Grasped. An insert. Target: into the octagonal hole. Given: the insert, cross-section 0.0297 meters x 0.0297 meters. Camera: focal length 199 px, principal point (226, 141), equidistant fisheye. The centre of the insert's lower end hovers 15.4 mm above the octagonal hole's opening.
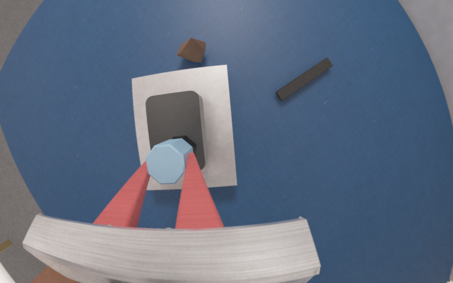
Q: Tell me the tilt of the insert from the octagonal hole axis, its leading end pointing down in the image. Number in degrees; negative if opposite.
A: 0
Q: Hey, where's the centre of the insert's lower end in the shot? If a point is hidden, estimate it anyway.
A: (177, 154)
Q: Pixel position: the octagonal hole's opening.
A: (181, 151)
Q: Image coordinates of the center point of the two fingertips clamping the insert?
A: (171, 156)
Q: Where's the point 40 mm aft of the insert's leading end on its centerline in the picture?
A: (164, 165)
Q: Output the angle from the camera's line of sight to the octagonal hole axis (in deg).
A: 17°
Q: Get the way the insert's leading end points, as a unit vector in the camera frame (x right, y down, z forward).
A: [0.01, -0.12, 0.99]
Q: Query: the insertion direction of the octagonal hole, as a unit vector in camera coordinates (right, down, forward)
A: [0.01, -0.13, 0.99]
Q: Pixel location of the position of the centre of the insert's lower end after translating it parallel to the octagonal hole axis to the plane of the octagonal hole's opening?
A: (181, 151)
